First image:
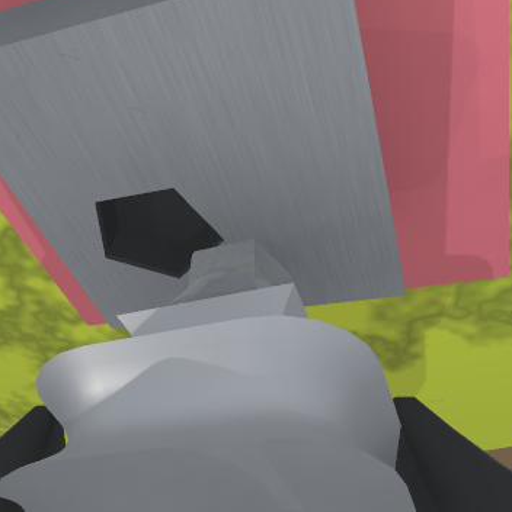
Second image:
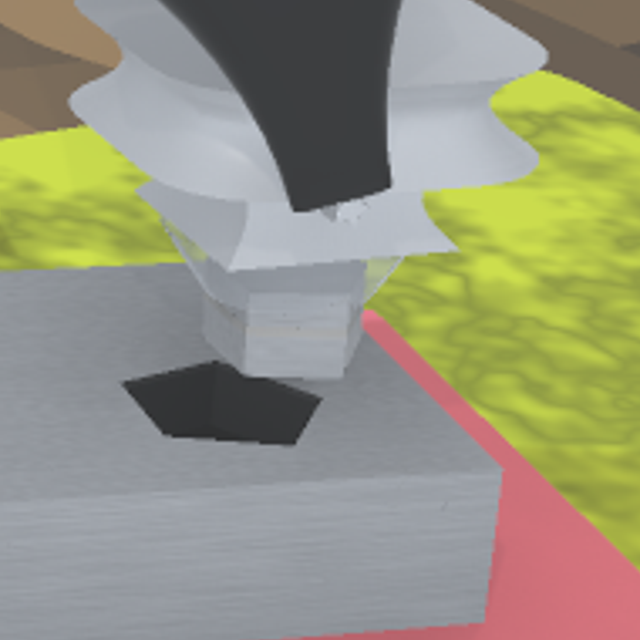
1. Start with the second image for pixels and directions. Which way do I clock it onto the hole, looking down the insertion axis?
Clockwise
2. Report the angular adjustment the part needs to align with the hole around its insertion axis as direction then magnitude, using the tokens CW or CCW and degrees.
CW 2.4
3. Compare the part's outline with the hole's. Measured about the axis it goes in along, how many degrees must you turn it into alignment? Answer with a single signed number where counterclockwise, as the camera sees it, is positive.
-2.4 degrees
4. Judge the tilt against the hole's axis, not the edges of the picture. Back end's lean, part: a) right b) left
b
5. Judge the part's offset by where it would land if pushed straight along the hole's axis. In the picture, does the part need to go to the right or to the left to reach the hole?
It needs to go to the left.
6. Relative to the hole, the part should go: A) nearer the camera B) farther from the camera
A
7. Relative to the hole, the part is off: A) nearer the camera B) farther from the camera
B
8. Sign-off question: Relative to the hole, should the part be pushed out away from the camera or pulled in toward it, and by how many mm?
In toward the camera, 18.7 mm
